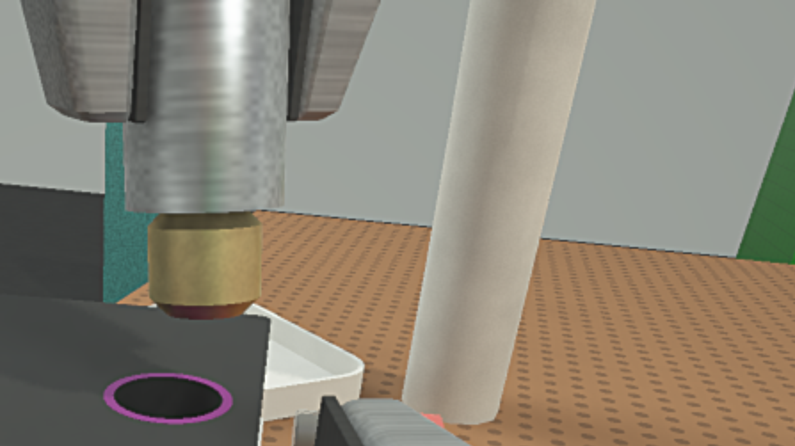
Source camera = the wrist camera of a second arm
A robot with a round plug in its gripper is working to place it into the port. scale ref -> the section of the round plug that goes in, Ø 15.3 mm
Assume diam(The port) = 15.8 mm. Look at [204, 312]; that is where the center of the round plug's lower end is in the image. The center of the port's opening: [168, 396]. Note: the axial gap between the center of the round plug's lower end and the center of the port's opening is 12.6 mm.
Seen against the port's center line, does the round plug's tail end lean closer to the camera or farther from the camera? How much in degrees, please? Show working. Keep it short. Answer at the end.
If it were straight, the round plug would be seen about 73° from end-on
It's seen about 80° from end-on
Its tail end leans 80 - 73 = 7° farther from the camera, so its leading end points closer to the camera
=> 7° farther
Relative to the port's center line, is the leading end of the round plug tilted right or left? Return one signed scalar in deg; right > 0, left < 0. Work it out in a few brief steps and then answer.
Leading end at [204, 312]
30 mm back along its center line: [203, 75]
If it were straight, that would be at [221, 74]
The difference has a component of 17.0 px left
At about 8.08 px/mm, that's 17.0 / 8.08 = 2.1 mm
Its tail end leans asin(2.1 / 30) = 4° that way, so its leading end points right
=> 4
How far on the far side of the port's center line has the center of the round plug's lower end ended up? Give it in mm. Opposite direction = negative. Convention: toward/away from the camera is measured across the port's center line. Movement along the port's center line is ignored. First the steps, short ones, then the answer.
Leading end at [204, 312], port at [168, 396]
Gap along the axis ≈ 12.6 mm
Pushed straight in, it lands at [198, 396]
Its miss has a component of 2.1 px farther from the camera
Scale that way ≈ 2.68 px/mm
Offset = 2.1 / 2.68 = 0.8 mm
=> 0.8
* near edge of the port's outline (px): [165, 419]
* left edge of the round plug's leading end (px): [166, 313]
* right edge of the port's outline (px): [222, 399]
